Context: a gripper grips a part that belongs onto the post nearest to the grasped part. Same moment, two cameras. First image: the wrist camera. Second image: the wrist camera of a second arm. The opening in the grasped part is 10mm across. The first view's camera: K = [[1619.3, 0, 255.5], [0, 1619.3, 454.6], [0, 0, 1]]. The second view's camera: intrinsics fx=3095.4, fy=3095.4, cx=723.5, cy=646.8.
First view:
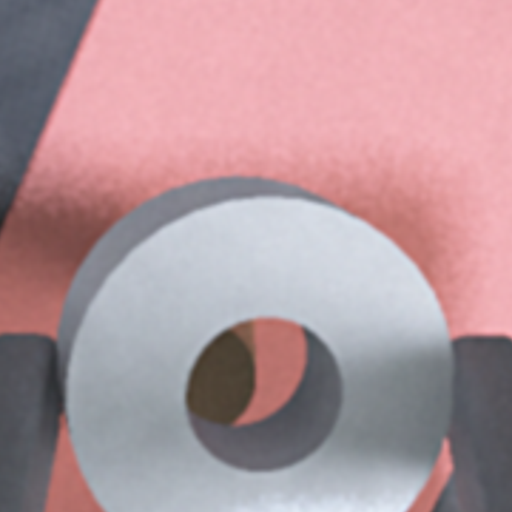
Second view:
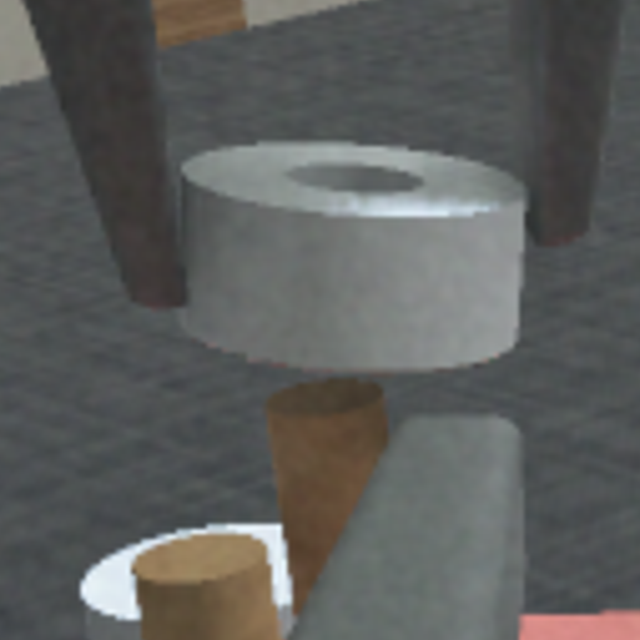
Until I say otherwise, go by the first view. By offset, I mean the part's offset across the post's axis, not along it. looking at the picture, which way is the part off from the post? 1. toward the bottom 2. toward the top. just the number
2
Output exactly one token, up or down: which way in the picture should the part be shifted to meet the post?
down
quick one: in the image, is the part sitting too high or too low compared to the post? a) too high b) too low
a
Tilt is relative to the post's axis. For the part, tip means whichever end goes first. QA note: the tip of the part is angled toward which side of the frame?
Left
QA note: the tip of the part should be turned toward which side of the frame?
Right
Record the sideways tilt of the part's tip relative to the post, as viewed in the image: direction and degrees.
Left, 10°
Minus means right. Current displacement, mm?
-2.8 mm
